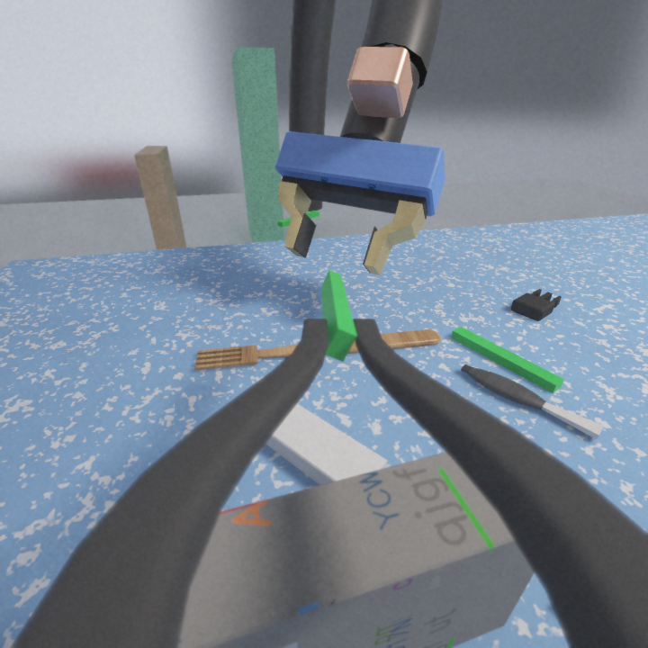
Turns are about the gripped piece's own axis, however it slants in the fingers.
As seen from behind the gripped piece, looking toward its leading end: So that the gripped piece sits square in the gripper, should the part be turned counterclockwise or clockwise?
counterclockwise
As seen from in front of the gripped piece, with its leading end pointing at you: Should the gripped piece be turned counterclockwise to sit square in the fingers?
no
